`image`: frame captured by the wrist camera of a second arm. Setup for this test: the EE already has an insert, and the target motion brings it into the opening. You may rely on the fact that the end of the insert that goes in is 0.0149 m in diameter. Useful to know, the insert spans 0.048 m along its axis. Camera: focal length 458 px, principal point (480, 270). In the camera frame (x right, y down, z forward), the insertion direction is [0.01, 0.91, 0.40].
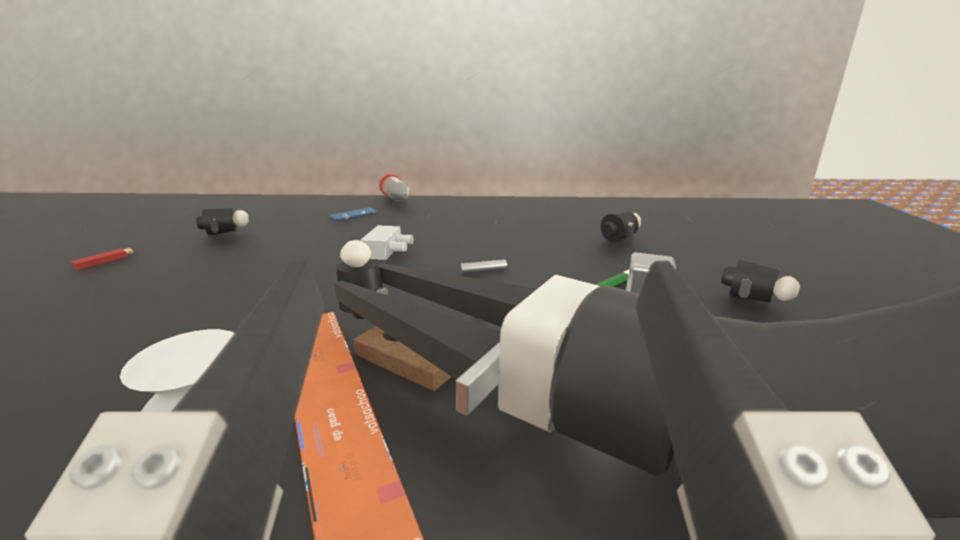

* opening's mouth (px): (397, 333)
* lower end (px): (364, 314)
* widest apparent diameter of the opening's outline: 26 px
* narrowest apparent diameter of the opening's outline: 13 px
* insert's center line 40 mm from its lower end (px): (355, 255)
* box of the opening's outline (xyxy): [384, 326, 410, 340]
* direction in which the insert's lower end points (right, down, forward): [0.03, 0.93, 0.35]
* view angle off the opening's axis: 59 degrees
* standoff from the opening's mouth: 5.5 mm
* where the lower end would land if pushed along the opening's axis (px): (365, 322)
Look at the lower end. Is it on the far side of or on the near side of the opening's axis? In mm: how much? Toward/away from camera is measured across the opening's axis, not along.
far side, 19.0 mm
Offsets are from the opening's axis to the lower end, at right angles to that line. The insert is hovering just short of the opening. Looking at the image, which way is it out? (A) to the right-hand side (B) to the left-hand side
B
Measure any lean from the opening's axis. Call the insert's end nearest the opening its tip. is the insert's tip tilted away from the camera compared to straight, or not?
no
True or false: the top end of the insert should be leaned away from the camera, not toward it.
False
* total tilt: 3 degrees
